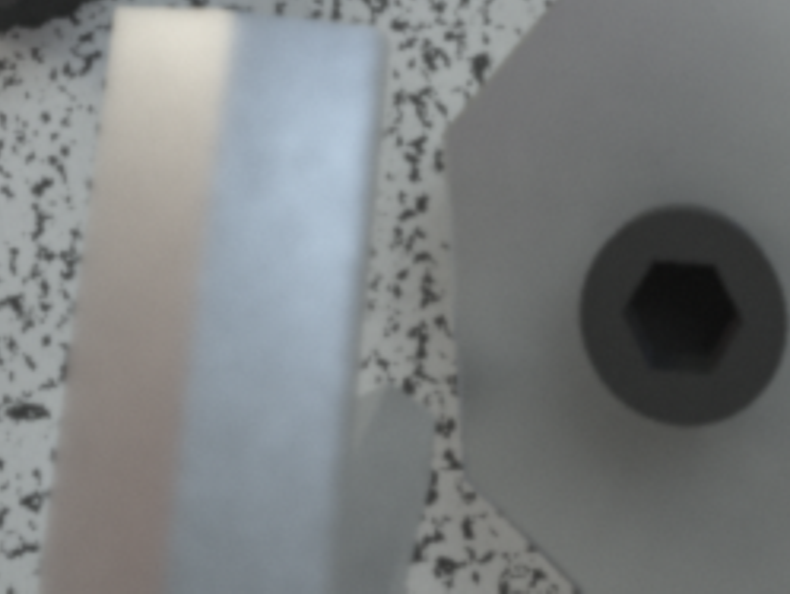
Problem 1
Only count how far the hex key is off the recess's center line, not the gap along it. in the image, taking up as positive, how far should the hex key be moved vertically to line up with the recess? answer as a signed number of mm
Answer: +10.1 mm
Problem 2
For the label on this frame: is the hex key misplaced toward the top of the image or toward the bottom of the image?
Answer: Bottom
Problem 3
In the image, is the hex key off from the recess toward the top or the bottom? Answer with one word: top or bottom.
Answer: bottom
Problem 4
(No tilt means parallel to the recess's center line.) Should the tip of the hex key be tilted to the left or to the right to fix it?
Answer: The tip should be tilted to the right.
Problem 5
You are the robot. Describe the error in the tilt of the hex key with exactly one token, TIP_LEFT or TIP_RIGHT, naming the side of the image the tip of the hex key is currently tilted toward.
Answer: TIP_LEFT
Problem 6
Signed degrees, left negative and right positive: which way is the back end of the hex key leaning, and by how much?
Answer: +7°
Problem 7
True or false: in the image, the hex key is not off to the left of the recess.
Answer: False
